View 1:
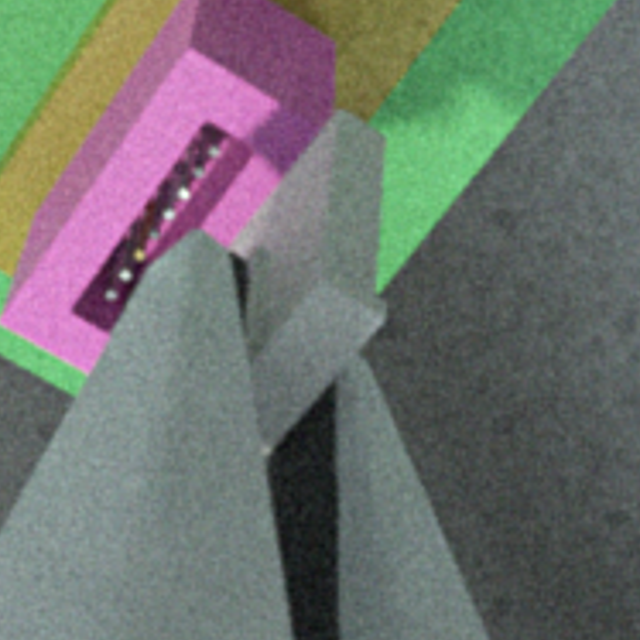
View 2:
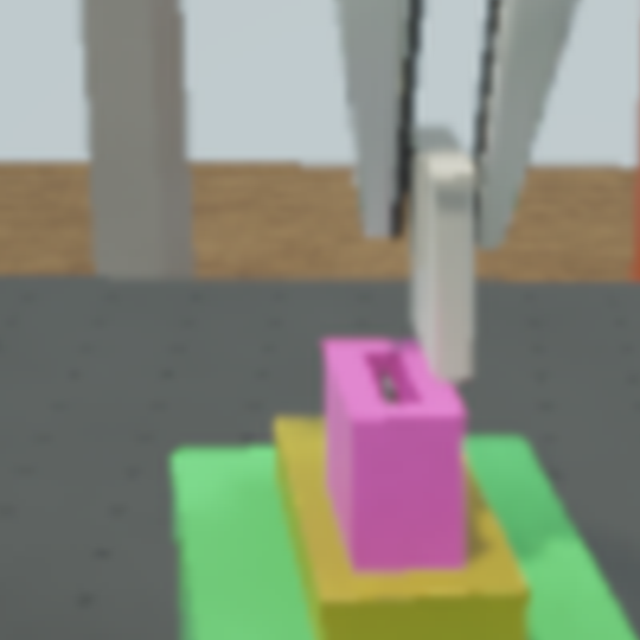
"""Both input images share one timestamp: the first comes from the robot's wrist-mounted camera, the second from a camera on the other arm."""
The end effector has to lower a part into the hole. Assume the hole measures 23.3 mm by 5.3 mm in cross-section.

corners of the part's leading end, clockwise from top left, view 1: (340, 105), (388, 136), (238, 318), (192, 290)
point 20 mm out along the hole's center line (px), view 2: (391, 231)
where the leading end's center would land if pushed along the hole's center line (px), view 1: (287, 211)
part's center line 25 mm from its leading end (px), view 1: (261, 382)

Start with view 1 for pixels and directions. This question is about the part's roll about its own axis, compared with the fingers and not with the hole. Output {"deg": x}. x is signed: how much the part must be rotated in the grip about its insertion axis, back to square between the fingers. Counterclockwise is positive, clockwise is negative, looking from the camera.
{"deg": -11}

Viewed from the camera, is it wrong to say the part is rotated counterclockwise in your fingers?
No

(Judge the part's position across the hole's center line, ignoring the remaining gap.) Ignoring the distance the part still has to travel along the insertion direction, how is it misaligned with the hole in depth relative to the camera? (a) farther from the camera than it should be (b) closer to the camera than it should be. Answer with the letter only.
b

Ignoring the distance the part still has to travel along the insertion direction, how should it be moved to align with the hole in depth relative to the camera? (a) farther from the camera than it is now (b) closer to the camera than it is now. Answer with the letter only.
a
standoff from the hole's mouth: 1 mm
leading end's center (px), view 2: (441, 351)

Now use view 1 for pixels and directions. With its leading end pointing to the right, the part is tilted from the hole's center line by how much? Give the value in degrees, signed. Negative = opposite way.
2
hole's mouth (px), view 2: (391, 377)
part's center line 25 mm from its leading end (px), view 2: (441, 175)
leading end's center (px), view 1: (287, 215)

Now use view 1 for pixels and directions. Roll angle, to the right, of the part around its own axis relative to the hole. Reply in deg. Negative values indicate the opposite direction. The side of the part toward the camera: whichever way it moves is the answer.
1

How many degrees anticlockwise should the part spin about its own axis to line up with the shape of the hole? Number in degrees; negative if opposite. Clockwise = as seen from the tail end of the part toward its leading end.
1
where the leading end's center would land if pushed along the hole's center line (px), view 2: (441, 356)
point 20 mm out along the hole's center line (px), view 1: (135, 353)
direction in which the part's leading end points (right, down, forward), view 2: [-0.01, 0.89, 0.45]

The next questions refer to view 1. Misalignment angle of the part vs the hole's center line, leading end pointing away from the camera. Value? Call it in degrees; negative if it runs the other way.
-3

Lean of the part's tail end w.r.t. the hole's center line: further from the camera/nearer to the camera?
further
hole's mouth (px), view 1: (160, 233)

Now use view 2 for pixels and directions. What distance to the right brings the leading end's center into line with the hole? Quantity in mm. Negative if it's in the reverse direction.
-7
